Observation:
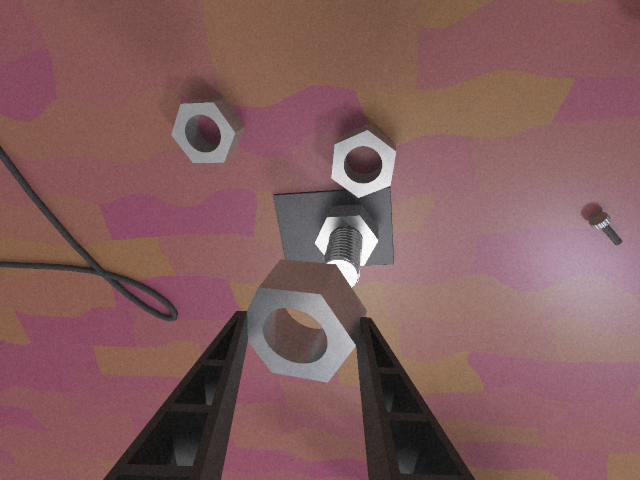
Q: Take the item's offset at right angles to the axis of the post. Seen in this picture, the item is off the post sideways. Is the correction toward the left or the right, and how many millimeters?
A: Toward the right, 9.6 mm
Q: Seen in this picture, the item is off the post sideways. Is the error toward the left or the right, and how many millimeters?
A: Toward the left, 9.6 mm
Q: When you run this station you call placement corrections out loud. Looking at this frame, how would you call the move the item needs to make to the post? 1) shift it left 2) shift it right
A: 2
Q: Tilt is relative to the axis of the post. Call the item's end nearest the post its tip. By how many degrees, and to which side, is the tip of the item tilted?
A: 8.1° to the right
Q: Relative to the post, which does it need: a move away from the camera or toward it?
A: away
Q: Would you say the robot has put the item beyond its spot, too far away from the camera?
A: No
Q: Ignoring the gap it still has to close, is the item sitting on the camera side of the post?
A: Yes
